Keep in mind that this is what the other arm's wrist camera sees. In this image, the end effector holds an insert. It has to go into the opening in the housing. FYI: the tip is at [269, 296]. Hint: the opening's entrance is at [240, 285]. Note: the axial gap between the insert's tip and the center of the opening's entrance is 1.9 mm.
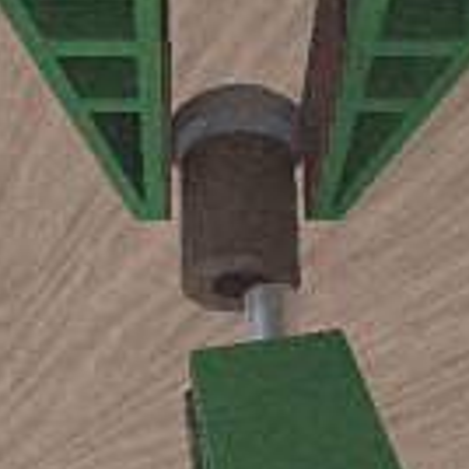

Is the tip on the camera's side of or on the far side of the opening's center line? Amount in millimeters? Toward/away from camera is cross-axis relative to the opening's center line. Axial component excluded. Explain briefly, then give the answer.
Tip at [269, 296], opening at [240, 285]
Gap along the axis ≈ 1.9 mm
Pushed straight in, it lands at [269, 281]
Its miss has a component of 2.3 px towards the camera
Scale that way ≈ 3.84 px/mm
Offset = 2.3 / 3.84 = 0.6 mm
Final answer: Camera's side, 0.6 mm
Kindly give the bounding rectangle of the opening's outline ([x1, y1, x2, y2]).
[211, 271, 269, 298]
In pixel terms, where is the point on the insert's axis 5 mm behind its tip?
[272, 332]
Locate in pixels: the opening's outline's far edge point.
[241, 298]
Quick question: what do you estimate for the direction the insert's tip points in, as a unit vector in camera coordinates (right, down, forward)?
[-0.03, -0.91, 0.41]
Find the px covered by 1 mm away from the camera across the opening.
3.8
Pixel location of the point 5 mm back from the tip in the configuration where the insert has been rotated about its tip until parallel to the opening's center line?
[270, 332]
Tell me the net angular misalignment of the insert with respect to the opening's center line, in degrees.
3°
